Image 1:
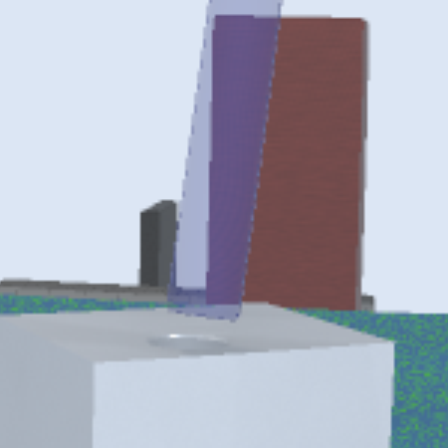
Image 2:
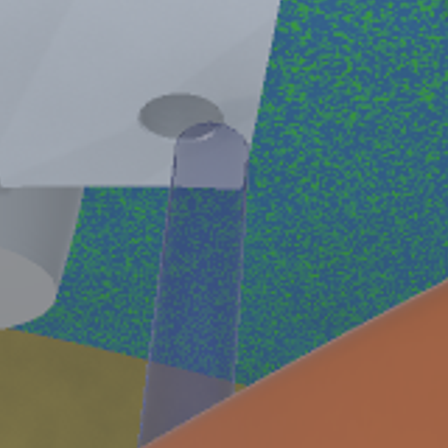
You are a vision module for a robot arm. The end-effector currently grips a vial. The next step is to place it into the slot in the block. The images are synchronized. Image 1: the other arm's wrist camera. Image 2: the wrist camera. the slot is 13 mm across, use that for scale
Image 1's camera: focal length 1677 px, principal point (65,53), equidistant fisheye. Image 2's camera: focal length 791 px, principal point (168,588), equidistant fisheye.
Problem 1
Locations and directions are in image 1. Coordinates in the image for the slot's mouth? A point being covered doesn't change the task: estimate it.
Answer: (188,341)
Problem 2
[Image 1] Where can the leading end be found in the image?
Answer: (202,316)
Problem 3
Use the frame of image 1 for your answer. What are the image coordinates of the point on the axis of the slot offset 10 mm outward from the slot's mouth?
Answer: (190,281)
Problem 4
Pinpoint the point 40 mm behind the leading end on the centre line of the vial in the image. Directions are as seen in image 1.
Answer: (236,69)
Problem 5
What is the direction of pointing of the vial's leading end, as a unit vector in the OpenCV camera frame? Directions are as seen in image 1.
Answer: [-0.14, 0.98, -0.12]
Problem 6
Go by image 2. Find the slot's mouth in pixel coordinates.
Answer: (180,119)
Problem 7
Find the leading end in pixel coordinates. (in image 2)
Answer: (212,145)
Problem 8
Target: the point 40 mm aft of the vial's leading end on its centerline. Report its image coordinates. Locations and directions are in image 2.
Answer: (193,351)
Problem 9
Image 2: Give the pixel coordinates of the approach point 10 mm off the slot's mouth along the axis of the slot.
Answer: (179,167)
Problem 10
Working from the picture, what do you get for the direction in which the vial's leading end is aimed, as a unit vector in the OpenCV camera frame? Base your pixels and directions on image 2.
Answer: [0.09, -0.97, 0.22]
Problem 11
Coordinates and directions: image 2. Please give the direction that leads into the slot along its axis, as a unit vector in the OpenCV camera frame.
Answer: [0.02, -1.00, 0.06]
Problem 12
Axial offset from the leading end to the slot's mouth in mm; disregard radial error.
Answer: 5.1 mm
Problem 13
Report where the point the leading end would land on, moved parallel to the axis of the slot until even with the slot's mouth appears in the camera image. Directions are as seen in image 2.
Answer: (212,121)
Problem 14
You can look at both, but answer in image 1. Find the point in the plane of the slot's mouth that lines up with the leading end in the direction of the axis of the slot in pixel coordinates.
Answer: (201,347)
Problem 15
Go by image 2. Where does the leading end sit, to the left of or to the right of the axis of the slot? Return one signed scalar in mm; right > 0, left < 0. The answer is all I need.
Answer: 5.2
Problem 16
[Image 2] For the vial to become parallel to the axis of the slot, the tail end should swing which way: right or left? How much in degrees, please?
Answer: right, 4°
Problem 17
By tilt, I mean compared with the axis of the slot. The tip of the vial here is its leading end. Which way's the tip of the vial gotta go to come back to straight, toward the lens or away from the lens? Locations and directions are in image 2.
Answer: Toward
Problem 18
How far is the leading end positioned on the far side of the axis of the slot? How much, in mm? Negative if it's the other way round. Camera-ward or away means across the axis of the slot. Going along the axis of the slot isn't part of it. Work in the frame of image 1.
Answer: -4.8
